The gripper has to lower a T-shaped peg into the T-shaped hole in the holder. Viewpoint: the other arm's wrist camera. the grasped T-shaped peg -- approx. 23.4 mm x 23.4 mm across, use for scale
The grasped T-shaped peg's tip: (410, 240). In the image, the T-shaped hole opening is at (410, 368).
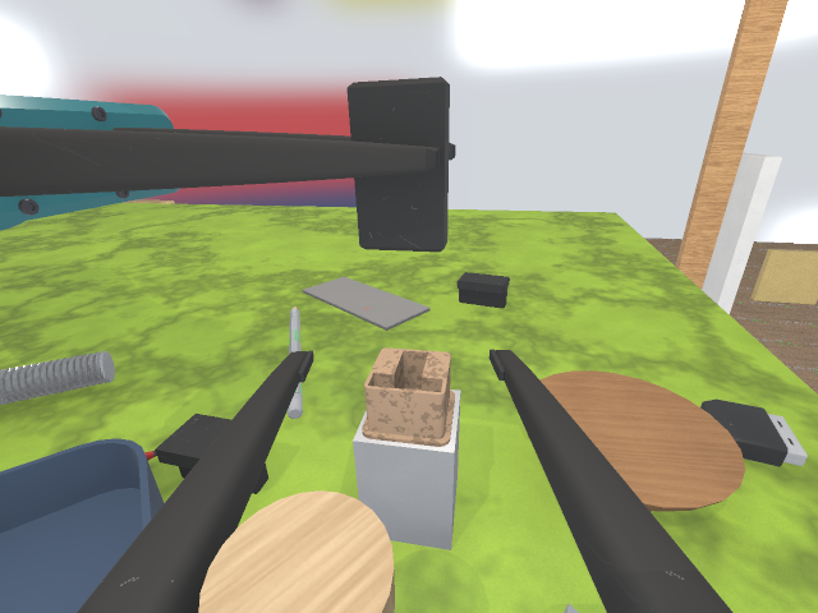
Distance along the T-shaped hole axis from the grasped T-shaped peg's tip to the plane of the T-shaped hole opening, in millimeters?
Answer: 45 mm
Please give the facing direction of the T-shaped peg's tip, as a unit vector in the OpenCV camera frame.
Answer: [0.03, 0.91, 0.42]
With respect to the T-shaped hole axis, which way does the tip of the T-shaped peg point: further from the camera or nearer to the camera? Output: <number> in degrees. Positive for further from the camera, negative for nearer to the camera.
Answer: 1
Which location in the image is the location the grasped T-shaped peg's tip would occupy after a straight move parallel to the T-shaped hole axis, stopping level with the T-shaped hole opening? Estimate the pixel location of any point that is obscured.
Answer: (413, 369)
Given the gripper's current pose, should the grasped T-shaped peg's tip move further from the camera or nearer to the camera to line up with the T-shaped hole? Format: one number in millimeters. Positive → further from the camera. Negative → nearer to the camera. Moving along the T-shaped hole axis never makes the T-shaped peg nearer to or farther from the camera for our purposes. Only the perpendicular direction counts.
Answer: 0
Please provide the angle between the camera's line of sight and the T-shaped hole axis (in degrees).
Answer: 57
